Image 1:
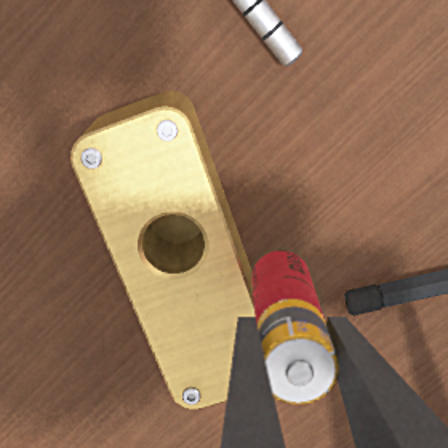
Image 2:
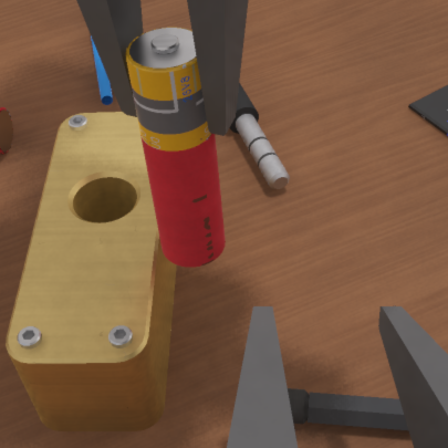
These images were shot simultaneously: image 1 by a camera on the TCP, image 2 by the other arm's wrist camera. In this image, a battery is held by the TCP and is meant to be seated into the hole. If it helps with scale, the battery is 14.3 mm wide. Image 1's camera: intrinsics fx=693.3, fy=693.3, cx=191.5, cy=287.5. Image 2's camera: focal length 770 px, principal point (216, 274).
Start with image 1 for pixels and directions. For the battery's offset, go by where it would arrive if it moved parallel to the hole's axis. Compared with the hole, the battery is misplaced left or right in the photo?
Right

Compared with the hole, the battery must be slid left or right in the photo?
Left

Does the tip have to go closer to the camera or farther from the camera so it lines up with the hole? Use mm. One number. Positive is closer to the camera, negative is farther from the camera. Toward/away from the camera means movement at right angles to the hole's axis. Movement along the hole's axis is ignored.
10

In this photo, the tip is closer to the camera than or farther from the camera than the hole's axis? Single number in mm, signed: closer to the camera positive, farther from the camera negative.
-10

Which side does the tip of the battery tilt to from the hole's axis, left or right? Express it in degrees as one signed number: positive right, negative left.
1

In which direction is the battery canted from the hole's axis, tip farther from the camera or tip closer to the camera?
Farther

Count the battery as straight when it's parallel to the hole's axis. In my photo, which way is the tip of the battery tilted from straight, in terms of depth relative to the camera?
Away from the camera

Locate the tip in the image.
(280, 277)

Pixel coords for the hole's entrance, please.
(173, 246)

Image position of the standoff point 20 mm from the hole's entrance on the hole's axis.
(168, 276)

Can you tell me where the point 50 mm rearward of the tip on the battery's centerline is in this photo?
(299, 371)

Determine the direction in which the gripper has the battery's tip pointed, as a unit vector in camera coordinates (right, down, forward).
[0.05, -0.36, 0.93]

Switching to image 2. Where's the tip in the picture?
(193, 244)

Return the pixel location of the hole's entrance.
(104, 196)

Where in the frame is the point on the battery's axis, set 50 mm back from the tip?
(165, 47)

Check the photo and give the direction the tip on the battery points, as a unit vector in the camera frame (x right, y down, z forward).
[0.08, 0.67, 0.74]

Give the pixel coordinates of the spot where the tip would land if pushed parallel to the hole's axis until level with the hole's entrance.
(193, 246)

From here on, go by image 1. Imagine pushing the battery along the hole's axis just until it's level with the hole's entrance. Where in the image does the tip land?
(280, 276)
